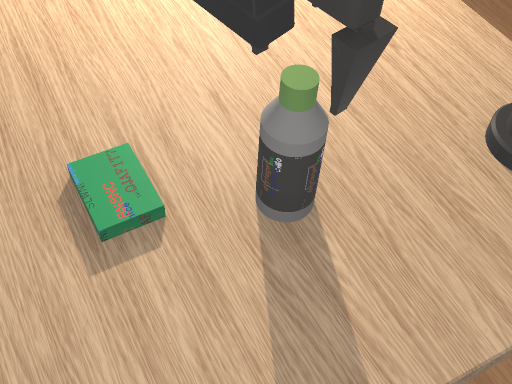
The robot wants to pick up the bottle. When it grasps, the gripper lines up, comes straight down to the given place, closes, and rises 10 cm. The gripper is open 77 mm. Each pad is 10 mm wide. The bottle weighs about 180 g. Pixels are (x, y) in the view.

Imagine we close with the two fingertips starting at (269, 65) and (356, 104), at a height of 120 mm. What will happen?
It slips out as the fingers close.
